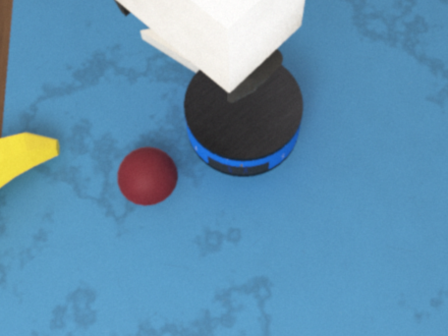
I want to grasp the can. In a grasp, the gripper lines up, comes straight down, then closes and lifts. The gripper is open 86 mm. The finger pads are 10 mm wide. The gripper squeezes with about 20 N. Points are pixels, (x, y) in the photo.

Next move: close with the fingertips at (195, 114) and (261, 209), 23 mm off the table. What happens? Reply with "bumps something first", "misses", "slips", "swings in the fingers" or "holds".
bumps something first
